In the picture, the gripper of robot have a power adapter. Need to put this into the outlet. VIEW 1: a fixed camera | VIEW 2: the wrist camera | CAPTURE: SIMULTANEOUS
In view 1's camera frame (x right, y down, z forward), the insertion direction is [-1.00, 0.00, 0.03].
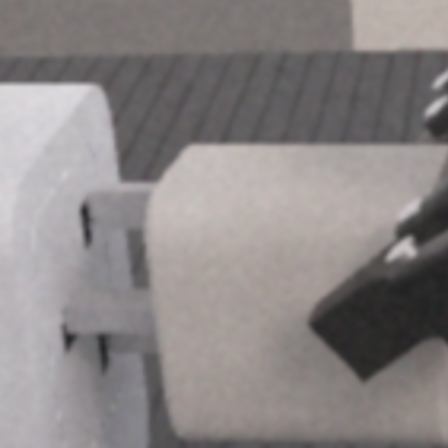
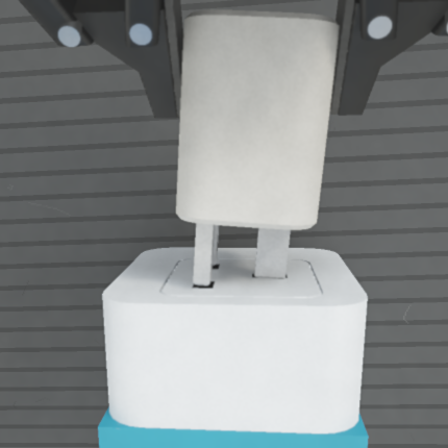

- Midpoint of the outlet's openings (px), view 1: (81, 310)
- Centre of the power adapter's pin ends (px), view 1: (84, 291)
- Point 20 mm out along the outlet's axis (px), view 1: (205, 310)
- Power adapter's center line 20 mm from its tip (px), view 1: (207, 292)
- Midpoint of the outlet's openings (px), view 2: (241, 275)
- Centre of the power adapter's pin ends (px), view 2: (241, 274)
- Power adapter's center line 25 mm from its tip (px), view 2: (249, 178)
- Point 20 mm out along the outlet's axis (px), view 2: (242, 200)
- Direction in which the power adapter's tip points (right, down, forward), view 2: [-0.05, 0.95, 0.30]
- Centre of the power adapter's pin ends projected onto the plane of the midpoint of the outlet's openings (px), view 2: (241, 278)
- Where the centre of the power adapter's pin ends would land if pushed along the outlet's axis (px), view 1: (78, 291)
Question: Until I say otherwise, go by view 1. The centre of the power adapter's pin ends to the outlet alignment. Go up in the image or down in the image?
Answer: Down
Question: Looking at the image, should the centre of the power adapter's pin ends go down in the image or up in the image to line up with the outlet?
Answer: Down
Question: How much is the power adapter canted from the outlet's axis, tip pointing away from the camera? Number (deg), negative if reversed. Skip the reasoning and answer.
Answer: 4
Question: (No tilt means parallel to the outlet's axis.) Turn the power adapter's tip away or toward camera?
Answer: toward
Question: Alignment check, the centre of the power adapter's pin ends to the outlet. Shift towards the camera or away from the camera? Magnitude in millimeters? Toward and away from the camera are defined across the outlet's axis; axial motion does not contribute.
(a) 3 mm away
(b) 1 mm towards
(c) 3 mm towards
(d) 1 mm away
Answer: d
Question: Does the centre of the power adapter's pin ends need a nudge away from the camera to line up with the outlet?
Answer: Yes
